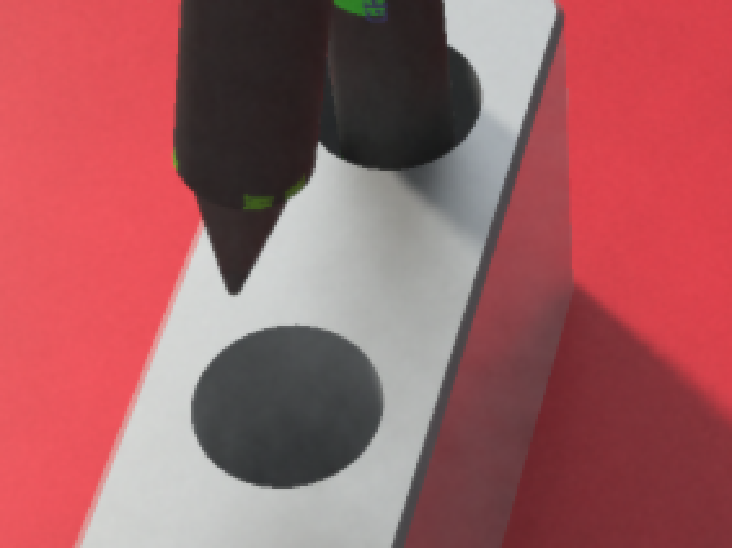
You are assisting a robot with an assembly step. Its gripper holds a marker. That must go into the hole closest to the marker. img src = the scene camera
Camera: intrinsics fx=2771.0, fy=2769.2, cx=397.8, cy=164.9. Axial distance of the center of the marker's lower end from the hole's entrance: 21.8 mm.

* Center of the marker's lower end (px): (233, 290)
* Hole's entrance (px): (287, 404)
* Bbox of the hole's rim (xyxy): [191, 325, 383, 487]
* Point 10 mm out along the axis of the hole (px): (277, 351)
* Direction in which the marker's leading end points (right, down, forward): [-0.09, 0.67, 0.73]
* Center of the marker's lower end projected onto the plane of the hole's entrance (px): (257, 410)
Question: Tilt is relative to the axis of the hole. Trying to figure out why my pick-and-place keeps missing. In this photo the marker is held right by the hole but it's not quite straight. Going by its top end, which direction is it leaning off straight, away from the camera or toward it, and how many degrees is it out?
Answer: Away from the camera, 3°
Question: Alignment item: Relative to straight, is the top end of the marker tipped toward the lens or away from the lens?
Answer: The top end is tipped 3° away from the lens.
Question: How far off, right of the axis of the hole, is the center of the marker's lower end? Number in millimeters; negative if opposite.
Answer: -3
